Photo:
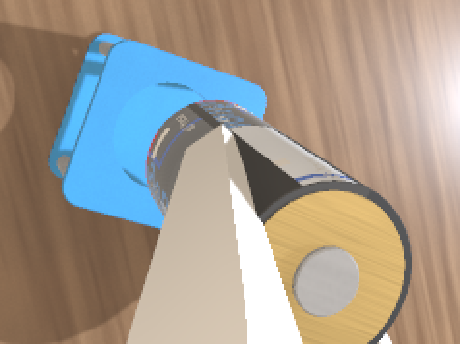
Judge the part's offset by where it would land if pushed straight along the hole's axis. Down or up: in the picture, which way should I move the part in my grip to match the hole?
down
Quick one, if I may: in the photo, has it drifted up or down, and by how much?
Up, 2.4 mm
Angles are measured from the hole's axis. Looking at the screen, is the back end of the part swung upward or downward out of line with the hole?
downward
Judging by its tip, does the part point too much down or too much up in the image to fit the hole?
up
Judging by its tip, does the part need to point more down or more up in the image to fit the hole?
down
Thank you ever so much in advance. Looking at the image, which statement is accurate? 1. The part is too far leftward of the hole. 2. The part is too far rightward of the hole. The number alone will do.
1
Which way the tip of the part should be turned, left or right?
It should be turned to the left.
